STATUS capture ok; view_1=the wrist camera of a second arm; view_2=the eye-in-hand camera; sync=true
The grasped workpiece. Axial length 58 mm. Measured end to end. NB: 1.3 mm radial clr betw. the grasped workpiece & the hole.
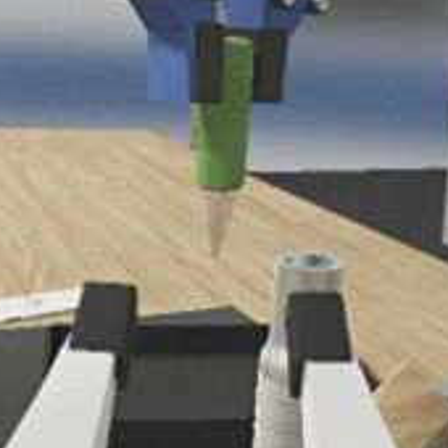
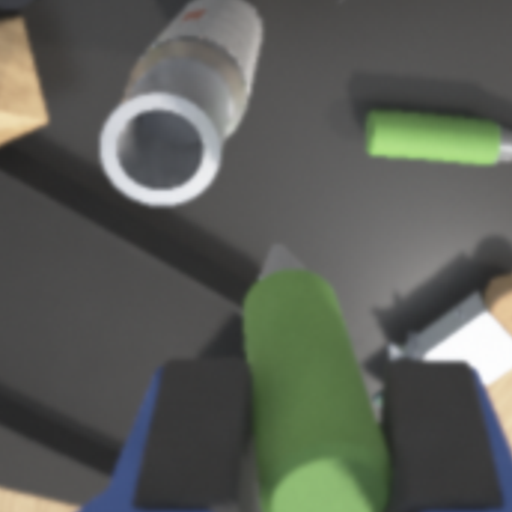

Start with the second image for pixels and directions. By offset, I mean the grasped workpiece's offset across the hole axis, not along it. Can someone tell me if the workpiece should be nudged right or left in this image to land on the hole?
It should be nudged left.

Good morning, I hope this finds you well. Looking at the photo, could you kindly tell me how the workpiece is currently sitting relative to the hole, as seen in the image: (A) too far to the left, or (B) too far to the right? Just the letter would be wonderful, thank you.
B

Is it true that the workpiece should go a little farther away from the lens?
No

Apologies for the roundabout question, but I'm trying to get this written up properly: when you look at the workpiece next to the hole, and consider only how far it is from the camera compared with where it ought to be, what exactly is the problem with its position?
It's too far from the camera

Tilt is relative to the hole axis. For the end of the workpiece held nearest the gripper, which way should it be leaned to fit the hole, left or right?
left

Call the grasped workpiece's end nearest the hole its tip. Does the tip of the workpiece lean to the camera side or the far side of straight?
It leans to the far side, by 7°.
